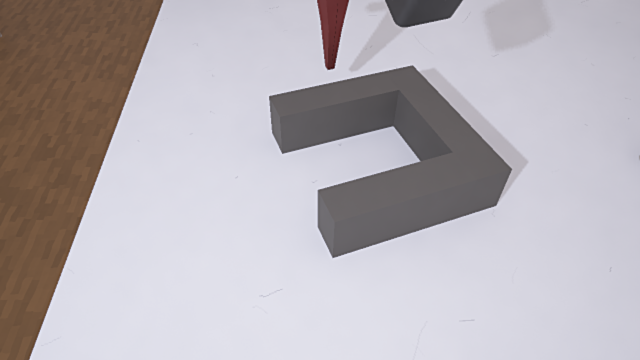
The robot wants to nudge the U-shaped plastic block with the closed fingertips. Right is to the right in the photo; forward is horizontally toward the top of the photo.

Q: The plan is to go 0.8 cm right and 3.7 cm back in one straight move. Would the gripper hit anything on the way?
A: Yes
